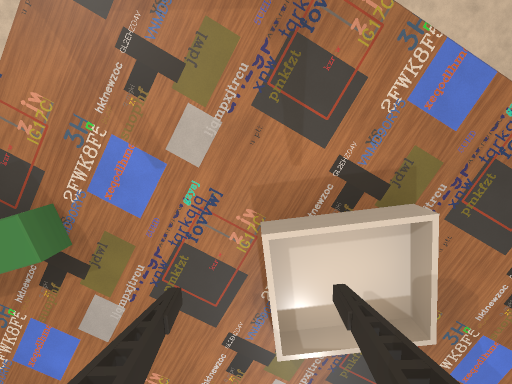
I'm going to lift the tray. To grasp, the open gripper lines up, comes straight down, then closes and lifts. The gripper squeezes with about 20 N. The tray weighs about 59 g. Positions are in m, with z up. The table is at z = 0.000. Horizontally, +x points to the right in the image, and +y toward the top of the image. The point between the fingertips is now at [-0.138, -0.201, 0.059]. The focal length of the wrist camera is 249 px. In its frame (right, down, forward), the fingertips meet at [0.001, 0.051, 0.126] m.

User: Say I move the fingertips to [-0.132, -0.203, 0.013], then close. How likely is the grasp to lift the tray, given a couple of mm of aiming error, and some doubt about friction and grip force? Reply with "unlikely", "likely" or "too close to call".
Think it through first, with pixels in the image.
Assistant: Open fingertips: [209, 257] and [320, 255]
Their height above the table: 0.013 m
Way in: clear.
The fingers overlap it by 0.012 m from their tips.
Width at the pads: 0.004 m
Once gripped, the pads press on it head-on.
Weight: about 59 g
Center of mass: [344, 278], 0.060 m horizontally from the middle of where it's gripped
The pads can hold that.
Answer: likely

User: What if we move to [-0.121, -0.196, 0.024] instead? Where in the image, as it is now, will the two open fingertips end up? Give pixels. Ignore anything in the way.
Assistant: [223, 255] and [342, 253]

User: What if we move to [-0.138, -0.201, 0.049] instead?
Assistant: [187, 284] and [327, 281]

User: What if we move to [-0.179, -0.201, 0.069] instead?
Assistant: [87, 309] and [251, 305]

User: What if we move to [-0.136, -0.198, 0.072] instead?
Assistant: [178, 306] and [347, 303]

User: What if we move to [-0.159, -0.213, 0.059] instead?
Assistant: [143, 316] and [291, 313]

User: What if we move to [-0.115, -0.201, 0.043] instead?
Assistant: [231, 278] and [364, 275]
